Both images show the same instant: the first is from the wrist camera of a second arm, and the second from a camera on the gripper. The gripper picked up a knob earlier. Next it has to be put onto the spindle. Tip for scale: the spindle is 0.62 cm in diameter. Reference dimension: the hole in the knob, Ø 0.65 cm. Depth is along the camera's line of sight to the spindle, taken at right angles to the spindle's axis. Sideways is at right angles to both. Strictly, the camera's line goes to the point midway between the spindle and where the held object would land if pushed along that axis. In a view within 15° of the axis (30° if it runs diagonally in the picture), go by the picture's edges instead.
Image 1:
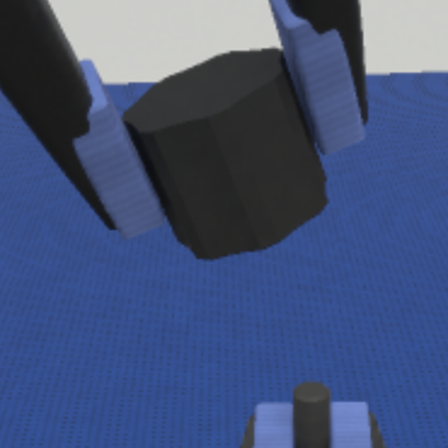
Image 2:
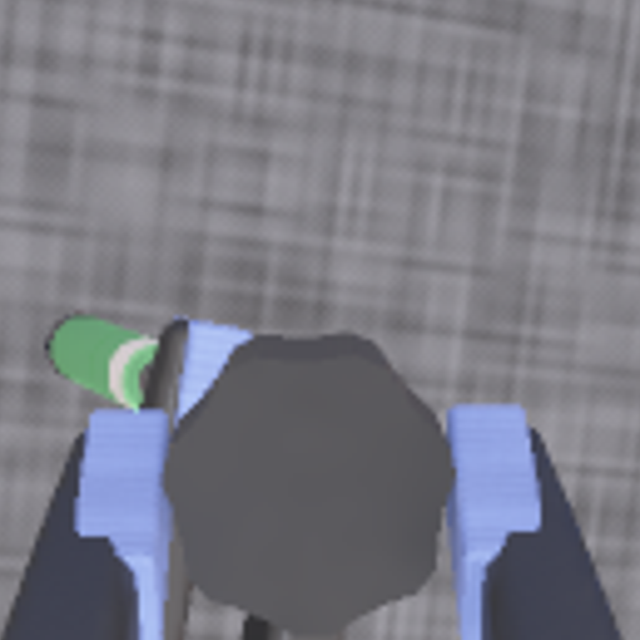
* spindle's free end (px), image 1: (311,388)
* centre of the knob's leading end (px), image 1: (254,215)
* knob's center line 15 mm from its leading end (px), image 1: (217,122)
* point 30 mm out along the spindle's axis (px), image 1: (307,215)
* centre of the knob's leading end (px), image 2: (308,457)
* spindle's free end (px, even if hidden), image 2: (288,436)
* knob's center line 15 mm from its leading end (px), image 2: (309,484)
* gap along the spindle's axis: 29.9 mm
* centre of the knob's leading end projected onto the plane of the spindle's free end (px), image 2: (220,417)
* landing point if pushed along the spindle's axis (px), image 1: (263,387)
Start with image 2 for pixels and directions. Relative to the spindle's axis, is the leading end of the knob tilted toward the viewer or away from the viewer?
away
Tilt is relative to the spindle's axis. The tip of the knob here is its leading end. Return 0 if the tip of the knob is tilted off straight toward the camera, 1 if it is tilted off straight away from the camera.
1
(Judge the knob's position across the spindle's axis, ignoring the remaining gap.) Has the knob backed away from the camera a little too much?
No
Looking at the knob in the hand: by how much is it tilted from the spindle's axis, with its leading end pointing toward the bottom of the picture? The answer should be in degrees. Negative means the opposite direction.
-8.1
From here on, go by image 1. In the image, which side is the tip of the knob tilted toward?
Right
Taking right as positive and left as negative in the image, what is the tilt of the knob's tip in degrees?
17.6°
